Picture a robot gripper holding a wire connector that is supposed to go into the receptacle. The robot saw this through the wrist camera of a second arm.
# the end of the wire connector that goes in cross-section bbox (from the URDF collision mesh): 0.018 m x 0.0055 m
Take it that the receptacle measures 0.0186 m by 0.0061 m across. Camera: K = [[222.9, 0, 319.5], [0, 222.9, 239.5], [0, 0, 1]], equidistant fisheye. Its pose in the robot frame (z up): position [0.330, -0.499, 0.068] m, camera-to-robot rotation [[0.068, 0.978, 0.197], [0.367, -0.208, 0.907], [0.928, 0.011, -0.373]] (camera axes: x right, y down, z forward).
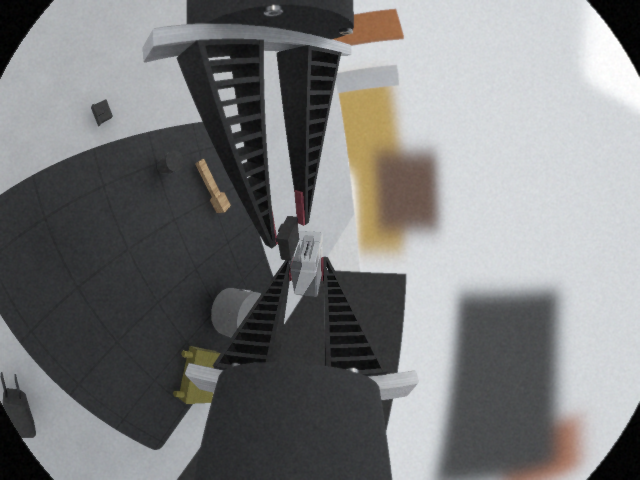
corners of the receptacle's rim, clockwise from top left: (304,235), (314,235), (308,255), (297,255)
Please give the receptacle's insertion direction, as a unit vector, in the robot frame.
[0.89, 0.41, -0.20]
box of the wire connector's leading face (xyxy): [280, 238, 299, 261]
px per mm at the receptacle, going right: 1.7
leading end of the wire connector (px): (290,248)
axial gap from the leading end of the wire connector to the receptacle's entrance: 7.3 mm
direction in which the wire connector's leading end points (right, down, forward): [0.02, 0.79, 0.62]
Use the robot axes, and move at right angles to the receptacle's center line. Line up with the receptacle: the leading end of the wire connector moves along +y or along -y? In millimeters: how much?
12.8 mm +y
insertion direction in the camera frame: [0.02, 0.79, 0.62]
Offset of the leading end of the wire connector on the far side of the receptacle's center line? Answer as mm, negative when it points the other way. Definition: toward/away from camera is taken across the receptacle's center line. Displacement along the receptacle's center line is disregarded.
-10.9
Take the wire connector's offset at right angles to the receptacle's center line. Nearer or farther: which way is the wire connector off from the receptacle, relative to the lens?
Nearer
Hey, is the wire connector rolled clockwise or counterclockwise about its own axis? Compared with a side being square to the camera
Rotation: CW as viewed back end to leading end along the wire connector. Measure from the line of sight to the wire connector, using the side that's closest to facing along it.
clockwise
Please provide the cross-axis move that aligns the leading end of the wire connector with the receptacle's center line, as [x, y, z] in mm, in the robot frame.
[-5.1, 12.8, 3.3]
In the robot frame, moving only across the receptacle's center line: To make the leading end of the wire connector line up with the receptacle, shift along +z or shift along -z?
+z
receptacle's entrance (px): (306,244)
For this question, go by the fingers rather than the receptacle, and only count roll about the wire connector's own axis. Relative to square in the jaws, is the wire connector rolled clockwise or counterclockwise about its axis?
counterclockwise
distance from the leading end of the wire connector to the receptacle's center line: 14.1 mm
